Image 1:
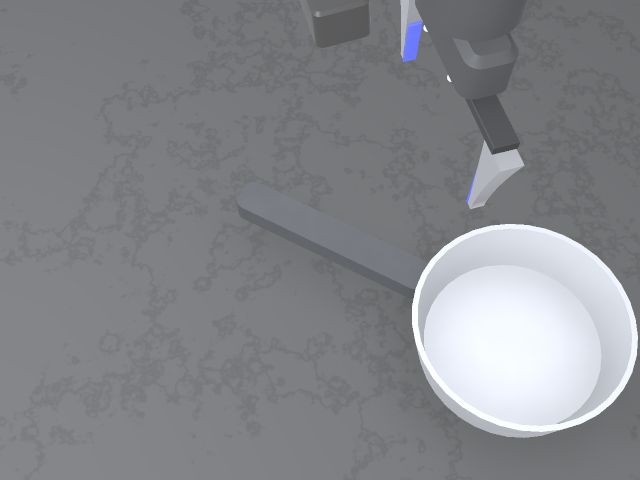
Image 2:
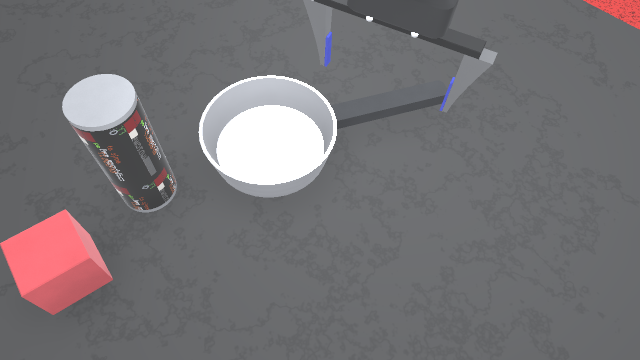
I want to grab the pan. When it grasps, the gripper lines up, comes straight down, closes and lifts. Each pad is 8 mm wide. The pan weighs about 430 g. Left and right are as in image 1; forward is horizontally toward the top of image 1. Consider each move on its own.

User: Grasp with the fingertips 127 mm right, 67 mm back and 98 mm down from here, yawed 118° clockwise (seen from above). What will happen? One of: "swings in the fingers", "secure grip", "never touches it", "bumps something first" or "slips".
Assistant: swings in the fingers

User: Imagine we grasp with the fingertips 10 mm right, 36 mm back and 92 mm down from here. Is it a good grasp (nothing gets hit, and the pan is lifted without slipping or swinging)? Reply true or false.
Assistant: false
